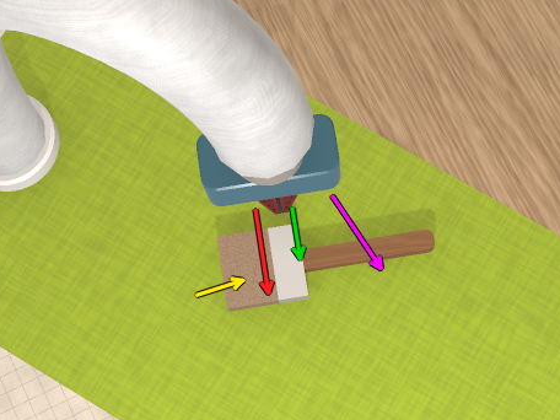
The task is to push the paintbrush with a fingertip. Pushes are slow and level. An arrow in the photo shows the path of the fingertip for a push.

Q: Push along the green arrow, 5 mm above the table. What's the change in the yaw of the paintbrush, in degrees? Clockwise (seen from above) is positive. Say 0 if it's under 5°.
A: 0
